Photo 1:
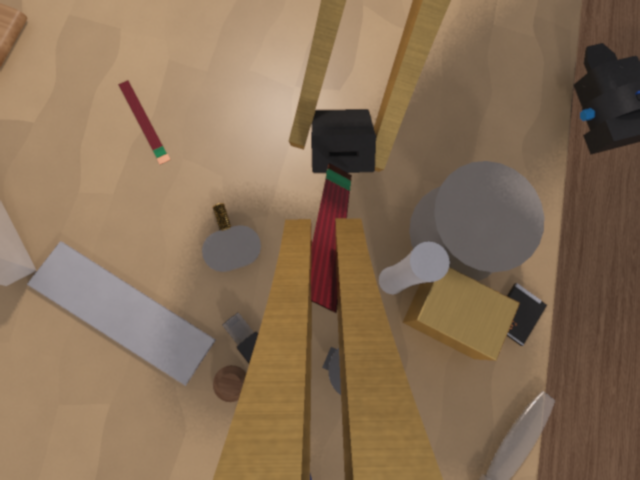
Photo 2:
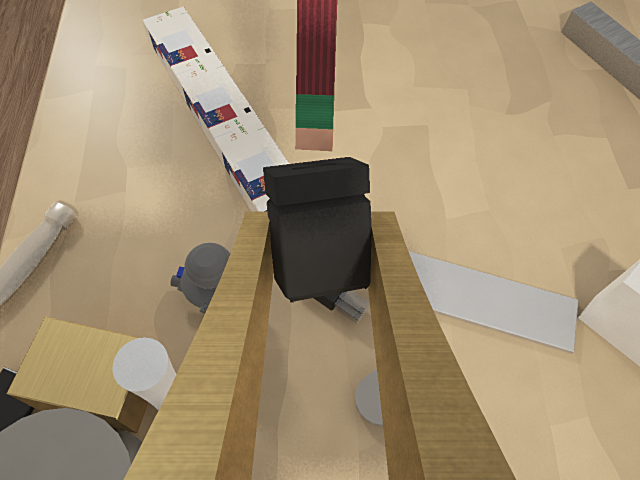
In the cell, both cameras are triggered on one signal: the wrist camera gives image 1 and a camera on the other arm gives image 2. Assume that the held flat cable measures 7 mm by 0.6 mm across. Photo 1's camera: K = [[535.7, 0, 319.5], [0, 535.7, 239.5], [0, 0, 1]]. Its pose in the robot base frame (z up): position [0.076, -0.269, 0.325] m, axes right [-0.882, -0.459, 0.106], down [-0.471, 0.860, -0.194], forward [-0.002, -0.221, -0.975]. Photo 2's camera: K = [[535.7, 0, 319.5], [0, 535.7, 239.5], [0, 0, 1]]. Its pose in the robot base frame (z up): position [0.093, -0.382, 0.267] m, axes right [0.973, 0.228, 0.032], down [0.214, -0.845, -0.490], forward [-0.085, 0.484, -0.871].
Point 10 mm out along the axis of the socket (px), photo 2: x=310, y=110
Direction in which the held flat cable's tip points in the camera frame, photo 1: [0.09, -0.51, 0.86]
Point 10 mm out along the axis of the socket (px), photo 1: x=345, y=169

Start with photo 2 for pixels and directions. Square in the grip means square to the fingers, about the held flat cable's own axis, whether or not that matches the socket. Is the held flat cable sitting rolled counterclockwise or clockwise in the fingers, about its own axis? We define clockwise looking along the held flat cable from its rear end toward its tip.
Clockwise
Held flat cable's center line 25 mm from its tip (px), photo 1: x=333, y=212
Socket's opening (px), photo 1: x=343, y=154

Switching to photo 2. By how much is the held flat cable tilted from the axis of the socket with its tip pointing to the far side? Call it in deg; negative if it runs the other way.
-1

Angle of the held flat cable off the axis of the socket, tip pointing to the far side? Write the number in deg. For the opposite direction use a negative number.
-1

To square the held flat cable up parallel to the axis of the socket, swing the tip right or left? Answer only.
Right

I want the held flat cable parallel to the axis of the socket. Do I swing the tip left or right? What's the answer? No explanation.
Right
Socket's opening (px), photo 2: x=314, y=166
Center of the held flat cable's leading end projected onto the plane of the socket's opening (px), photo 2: x=314, y=162
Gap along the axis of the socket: 2.4 mm

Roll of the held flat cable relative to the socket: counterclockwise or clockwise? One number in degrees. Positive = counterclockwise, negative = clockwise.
-29
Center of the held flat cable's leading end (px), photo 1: x=340, y=169
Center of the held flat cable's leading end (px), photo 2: x=313, y=150
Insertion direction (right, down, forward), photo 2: [0.07, 0.95, 0.31]
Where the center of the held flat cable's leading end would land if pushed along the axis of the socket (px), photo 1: x=339, y=166
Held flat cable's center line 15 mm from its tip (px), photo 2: x=315, y=65

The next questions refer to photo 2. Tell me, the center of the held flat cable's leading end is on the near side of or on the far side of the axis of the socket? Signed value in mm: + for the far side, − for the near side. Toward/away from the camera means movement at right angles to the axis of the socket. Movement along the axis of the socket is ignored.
3.6

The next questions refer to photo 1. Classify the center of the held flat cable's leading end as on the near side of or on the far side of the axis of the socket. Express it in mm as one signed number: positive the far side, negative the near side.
3.3
